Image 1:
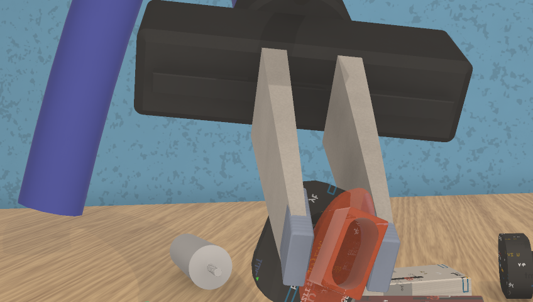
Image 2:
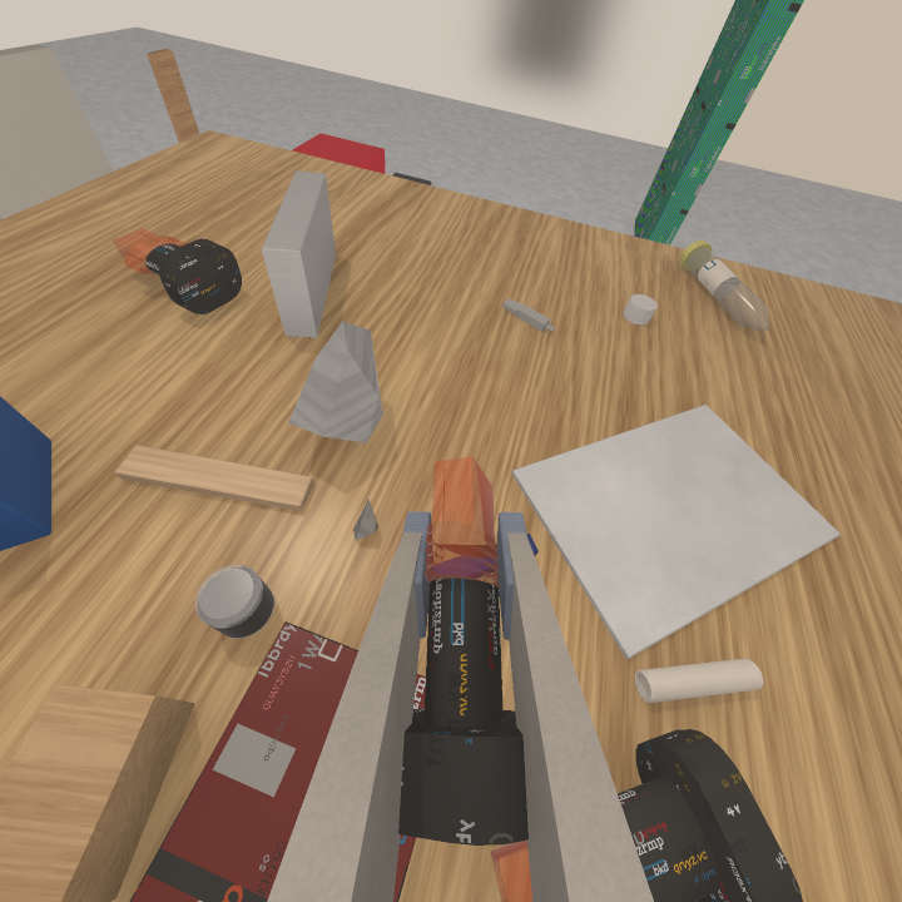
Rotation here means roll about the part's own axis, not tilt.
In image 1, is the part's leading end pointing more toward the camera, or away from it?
toward

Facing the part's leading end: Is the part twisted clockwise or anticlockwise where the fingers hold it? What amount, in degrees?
17° clockwise
